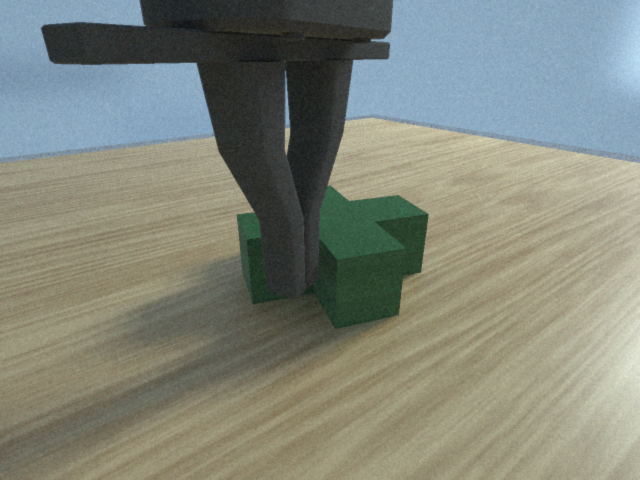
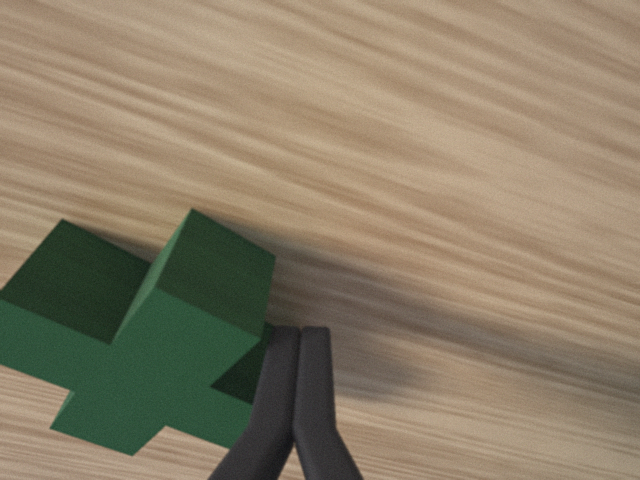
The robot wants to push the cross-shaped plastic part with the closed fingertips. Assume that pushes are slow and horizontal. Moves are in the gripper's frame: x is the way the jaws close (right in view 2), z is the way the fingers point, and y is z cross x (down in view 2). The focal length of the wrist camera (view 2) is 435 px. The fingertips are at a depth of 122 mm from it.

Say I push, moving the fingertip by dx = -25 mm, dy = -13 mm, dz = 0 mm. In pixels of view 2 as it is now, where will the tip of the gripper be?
[204, 309]

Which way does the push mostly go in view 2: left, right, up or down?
left

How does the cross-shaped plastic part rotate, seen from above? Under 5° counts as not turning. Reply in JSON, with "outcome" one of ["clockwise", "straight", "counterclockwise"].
{"outcome": "counterclockwise"}
